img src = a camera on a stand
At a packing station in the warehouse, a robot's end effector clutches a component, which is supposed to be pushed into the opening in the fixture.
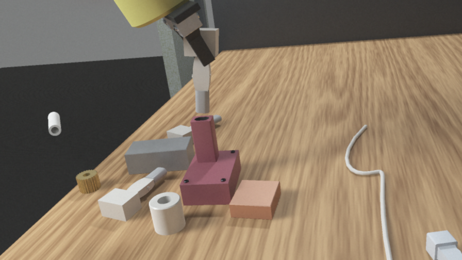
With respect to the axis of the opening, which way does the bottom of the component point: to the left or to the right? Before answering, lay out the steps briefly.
Bottom at x=202, y=112
50 mm back along its center line: x=201, y=62
If it were straight, that would be at x=194, y=63
The difference has a component of 6.9 px to the right
At about 1.04 px/mm, that's 6.9 / 1.04 = 6.6 mm
Its top leans asin(6.6 / 50) = 8° that way, so its bottom points to the left
Answer: left
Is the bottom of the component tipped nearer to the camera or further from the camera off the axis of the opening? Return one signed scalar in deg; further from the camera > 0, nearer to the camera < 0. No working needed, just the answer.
-2
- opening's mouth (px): x=201, y=118
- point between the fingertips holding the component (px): x=205, y=59
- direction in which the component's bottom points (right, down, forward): [0.00, 0.94, 0.34]
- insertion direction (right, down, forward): [0.12, 0.92, 0.38]
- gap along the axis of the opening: 7.8 mm
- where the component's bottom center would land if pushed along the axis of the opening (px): x=203, y=119
